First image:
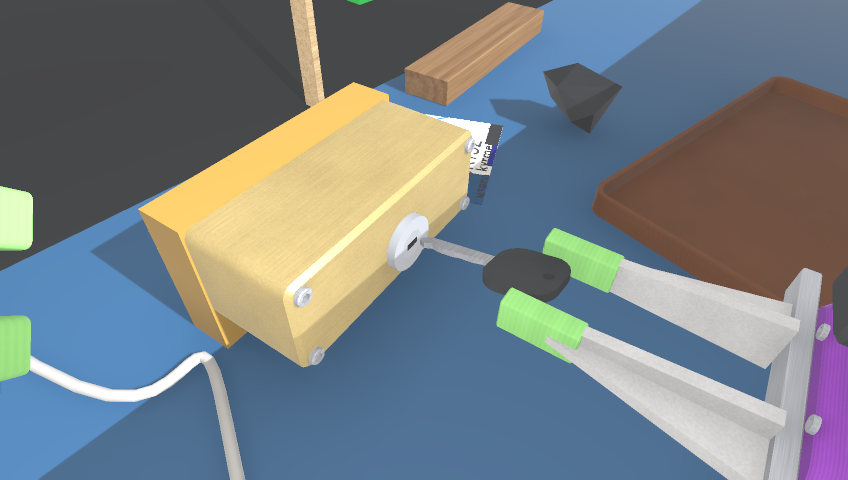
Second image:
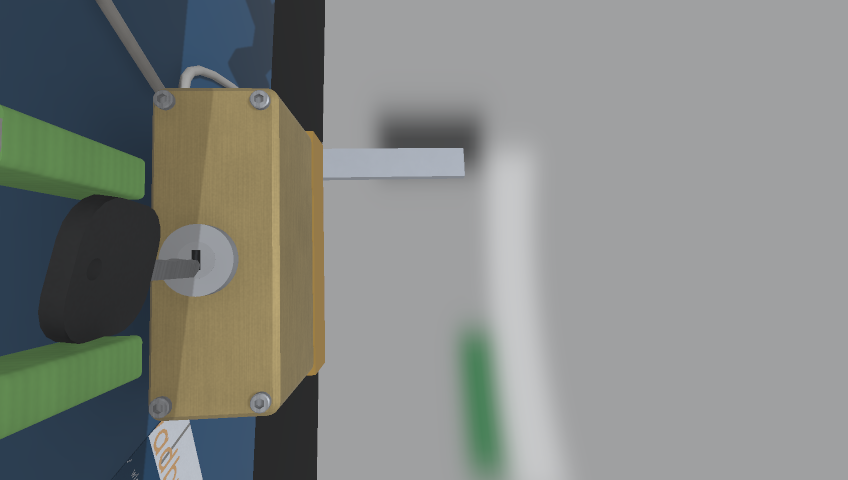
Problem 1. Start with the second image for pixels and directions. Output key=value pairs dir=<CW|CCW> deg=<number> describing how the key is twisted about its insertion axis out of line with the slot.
dir=CW deg=10.8
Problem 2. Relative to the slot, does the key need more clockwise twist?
No.
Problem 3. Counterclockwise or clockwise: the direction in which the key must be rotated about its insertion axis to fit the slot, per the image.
counterclockwise
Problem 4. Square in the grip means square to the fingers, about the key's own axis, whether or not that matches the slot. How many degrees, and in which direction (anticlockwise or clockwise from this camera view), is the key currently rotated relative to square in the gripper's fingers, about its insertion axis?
10.8°, clockwise
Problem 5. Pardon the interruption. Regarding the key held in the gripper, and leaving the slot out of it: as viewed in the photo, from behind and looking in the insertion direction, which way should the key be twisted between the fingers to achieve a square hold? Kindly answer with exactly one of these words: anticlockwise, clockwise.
anticlockwise
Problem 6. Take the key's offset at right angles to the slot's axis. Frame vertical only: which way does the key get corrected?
Toward the top
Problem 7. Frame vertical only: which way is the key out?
Toward the bottom
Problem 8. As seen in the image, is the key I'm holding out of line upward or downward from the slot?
downward
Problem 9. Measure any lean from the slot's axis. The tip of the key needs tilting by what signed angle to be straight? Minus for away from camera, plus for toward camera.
+10.9°
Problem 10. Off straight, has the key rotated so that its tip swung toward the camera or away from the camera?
Away from the camera
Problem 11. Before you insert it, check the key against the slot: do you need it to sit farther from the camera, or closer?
Farther
